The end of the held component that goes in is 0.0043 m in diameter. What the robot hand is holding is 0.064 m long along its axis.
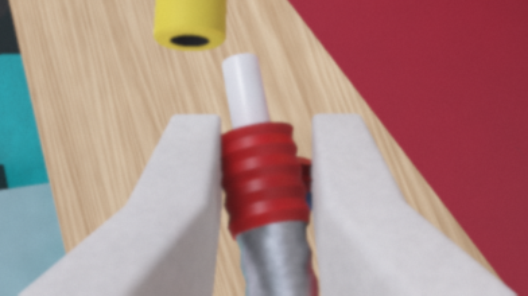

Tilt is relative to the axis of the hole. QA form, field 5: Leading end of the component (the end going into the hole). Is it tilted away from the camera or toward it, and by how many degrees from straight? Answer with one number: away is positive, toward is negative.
4.1°
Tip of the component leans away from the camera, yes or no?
Yes
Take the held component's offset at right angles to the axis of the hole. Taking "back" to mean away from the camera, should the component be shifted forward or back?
back
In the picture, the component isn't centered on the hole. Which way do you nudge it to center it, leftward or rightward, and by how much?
Leftward, 6 mm
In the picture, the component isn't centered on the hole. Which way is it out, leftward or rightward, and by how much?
Rightward, 6 mm
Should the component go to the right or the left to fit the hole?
It should go to the left.
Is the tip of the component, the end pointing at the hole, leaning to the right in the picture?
No
